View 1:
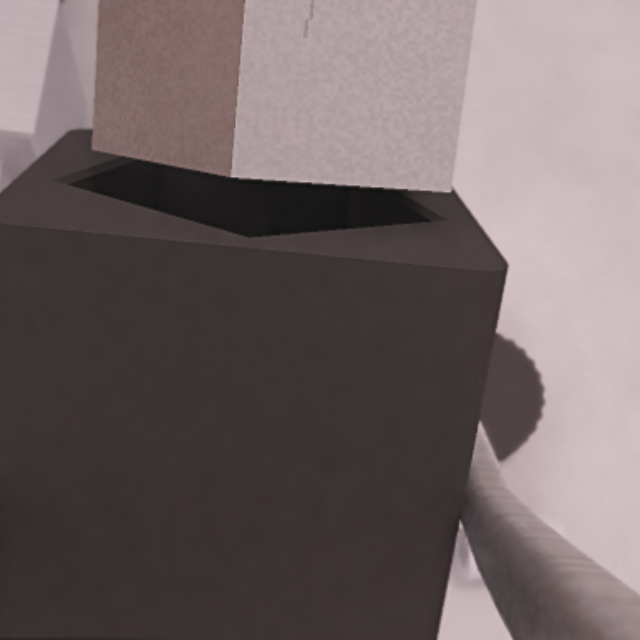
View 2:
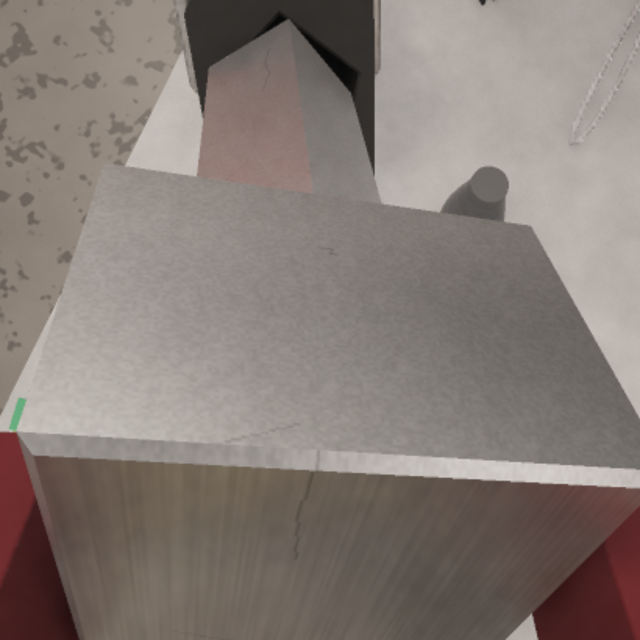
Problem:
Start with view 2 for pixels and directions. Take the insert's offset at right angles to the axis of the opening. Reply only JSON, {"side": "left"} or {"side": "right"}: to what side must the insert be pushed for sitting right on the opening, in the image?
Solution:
{"side": "right"}
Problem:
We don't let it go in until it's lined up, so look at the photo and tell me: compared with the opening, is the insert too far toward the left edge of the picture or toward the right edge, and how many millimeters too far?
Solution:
Toward the left edge, 2.2 mm
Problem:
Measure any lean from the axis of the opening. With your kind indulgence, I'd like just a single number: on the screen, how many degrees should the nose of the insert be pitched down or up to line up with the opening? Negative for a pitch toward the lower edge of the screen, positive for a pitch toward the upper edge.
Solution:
-7°
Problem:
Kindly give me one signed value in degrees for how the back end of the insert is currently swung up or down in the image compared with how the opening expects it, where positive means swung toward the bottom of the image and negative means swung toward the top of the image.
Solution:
+7°
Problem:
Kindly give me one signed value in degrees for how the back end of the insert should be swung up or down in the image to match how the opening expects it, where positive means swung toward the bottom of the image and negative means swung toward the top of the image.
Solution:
-7°
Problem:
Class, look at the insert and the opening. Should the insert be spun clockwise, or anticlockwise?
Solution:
anticlockwise
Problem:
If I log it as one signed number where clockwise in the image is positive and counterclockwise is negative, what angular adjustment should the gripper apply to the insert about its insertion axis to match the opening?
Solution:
-14°
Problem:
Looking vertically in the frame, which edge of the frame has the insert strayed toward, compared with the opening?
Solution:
The top edge
